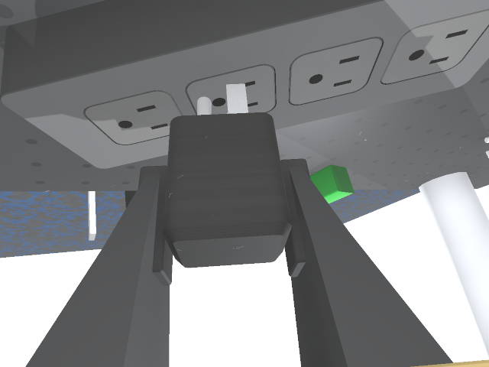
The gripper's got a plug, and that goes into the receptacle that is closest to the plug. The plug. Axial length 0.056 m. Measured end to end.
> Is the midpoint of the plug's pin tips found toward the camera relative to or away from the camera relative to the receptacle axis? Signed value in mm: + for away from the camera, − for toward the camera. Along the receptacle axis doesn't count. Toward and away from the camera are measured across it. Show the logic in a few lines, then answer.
Leading end at (220, 100), receptacle at (234, 98)
Gap along the axis ≈ 3.9 mm
Pushed straight in, it lands at (219, 91)
Its miss has a component of 10.4 px toward the camera
Scale that way ≈ 1.71 px/mm
Offset = 10.4 / 1.71 = 6.1 mm
So: -6.1
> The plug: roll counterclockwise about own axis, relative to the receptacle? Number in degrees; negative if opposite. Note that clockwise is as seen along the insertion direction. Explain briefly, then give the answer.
Across its leading end, its midline runs from (197, 101) to (244, 99)
Matched to the receptacle, that would run from (198, 104) to (243, 96)
So it's rolled about 10° clockwise
So: -10
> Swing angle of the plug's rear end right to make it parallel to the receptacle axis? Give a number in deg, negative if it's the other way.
5
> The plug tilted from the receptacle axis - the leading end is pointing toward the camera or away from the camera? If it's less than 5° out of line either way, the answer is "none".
Away
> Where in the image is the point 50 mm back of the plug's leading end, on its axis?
(228, 231)
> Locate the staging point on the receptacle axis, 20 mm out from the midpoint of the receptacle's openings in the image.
(244, 145)
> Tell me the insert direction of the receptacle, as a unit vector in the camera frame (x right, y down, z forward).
[-0.18, -0.93, 0.33]
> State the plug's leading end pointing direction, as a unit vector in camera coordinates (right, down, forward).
[-0.07, -0.85, 0.52]
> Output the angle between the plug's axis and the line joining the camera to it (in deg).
42°
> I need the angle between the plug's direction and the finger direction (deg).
0°
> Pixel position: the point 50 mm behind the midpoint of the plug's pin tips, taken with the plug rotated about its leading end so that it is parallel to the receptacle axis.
(248, 240)
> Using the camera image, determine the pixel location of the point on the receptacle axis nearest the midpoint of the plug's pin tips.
(236, 107)
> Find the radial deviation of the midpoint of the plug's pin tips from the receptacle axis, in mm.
7.8 mm
